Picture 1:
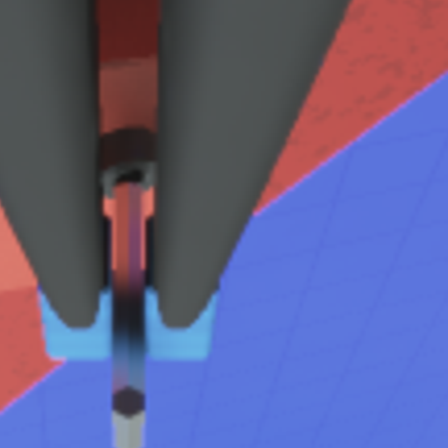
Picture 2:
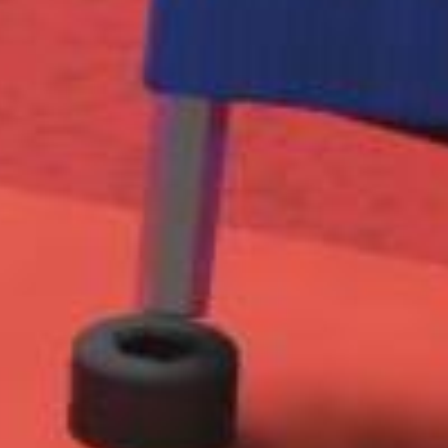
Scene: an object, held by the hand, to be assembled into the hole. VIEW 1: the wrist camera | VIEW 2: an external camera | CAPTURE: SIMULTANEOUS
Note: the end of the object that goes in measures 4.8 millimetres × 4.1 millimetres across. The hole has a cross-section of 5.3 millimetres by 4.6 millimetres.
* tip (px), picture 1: x=128, y=189
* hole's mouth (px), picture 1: x=131, y=180
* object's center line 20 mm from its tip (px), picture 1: x=128, y=317
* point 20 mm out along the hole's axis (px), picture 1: x=172, y=302
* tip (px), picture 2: x=169, y=314
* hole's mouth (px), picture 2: x=156, y=343
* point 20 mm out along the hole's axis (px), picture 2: x=176, y=28
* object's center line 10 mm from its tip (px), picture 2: x=186, y=151
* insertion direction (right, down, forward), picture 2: [-0.06, 0.83, 0.56]
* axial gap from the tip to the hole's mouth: 2 mm
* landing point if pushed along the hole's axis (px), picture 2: x=168, y=339
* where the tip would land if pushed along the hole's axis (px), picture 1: x=125, y=180
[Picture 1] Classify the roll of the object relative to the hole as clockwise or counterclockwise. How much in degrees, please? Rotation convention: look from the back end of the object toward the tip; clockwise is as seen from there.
Can't tell exactly from this view: somewhere between 2° counterclockwise and 31° counterclockwise. I'd look again from closer, or from another side.
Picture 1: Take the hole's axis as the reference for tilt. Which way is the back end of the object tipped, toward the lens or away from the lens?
Toward the lens
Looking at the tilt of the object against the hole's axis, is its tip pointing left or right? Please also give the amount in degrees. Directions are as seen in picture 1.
right, 16°
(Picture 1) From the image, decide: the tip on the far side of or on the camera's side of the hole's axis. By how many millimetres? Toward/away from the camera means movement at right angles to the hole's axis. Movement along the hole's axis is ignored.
camera's side, 1 mm
